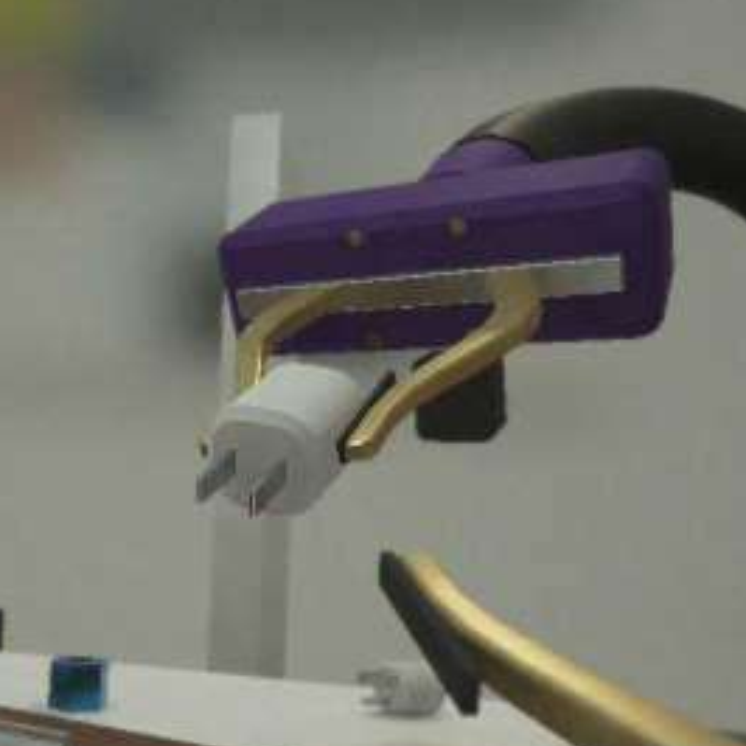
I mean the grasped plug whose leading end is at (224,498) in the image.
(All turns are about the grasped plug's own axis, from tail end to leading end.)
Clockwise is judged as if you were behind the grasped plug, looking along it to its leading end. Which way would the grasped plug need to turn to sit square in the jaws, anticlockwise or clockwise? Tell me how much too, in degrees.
11 degrees clockwise
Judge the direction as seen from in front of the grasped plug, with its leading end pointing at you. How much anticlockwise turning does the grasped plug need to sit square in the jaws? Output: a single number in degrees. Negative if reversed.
11
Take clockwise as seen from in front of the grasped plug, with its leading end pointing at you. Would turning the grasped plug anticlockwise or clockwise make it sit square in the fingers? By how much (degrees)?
11 degrees anticlockwise
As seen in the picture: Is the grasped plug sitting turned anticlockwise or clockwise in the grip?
clockwise
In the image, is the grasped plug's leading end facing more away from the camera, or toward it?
toward
